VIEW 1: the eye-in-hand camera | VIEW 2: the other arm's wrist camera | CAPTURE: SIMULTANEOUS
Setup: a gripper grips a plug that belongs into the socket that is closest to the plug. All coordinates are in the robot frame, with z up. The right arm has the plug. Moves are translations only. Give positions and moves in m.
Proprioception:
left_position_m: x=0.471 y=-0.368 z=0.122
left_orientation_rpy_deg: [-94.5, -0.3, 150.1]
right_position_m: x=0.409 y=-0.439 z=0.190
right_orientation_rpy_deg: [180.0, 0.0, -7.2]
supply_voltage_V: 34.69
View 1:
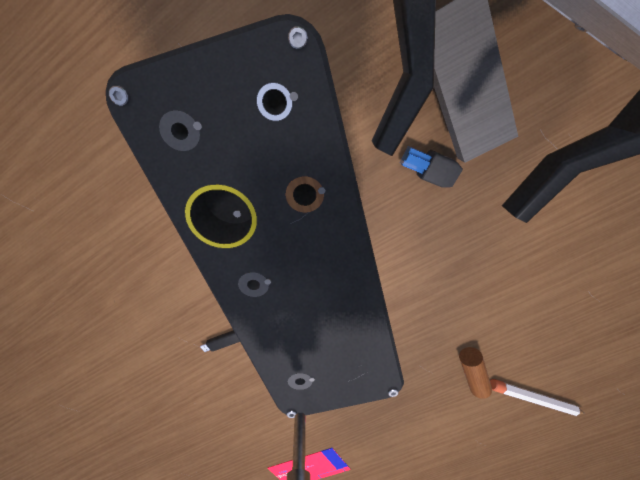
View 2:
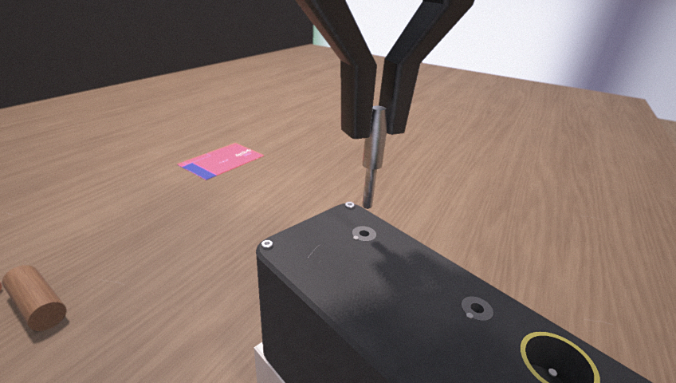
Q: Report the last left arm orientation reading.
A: [-94.5, -0.3, 150.1]
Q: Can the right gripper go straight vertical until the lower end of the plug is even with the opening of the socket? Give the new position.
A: x=0.409 y=-0.439 z=0.177
